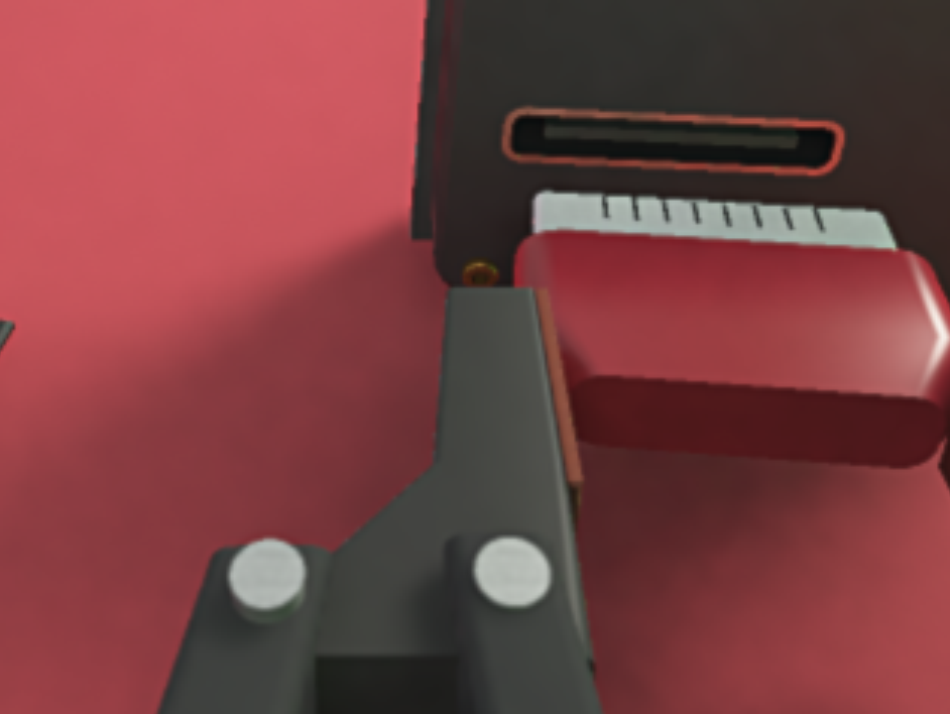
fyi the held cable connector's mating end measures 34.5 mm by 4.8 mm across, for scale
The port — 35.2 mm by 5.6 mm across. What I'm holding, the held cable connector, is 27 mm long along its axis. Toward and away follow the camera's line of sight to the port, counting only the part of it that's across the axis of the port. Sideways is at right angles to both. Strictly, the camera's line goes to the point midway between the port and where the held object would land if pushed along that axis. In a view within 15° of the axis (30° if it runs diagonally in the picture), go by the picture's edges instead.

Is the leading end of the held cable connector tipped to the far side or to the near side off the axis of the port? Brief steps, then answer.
If it were straight, the held cable connector would be seen about 42° from end-on
It's seen about 38° from end-on
Its rear end leans 42 - 38 = 4° to the near side, so its leading end points to the far side
Answer: far side

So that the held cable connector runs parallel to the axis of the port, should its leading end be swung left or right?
left

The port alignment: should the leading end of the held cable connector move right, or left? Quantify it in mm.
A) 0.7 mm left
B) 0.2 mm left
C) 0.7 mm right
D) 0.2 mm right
A

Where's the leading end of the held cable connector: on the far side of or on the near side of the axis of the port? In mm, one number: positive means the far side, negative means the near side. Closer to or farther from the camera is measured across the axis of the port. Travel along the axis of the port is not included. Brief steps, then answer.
Leading end at (705,219), port at (672,141)
Gap along the axis ≈ 11.3 mm
Pushed straight in, it lands at (682,151)
Its miss has a component of 12.1 px to the far side
Scale that way ≈ 7.35 px/mm
Offset = 12.1 / 7.35 = 1.6 mm
Answer: 1.6

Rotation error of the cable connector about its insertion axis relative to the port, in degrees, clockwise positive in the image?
-2

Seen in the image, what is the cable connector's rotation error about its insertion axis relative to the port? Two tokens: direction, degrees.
anticlockwise 2

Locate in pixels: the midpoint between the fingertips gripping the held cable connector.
(751,380)

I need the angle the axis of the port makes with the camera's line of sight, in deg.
38

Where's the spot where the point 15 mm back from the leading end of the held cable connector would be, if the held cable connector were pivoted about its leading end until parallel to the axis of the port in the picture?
(741,329)
